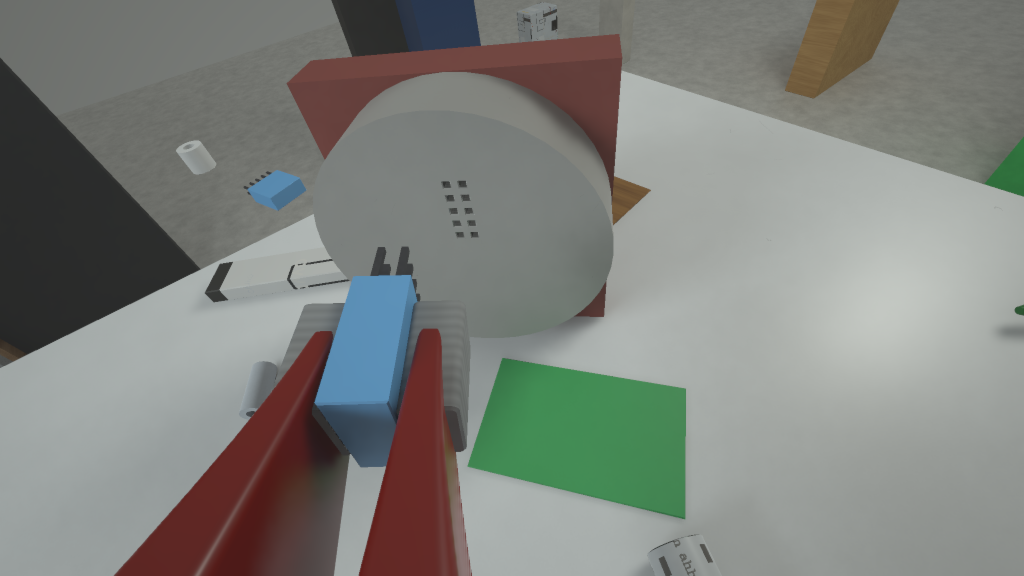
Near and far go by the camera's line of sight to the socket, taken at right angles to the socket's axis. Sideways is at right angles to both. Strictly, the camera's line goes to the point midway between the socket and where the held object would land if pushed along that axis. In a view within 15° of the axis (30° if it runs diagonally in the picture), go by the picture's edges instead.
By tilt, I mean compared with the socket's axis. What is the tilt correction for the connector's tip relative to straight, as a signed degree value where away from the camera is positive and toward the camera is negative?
-4.6°
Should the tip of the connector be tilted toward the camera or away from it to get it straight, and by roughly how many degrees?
Toward the camera, 4.6°
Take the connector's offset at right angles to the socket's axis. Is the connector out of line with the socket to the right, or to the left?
left
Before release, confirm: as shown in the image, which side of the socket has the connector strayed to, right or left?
Left
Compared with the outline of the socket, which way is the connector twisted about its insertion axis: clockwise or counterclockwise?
It's twisted clockwise.
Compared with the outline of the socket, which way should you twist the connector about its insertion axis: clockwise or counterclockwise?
Twist it counterclockwise.
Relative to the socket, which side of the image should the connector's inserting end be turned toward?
Right
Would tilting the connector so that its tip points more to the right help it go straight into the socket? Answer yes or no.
yes
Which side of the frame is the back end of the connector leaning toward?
Right
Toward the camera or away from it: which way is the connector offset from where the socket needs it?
Toward
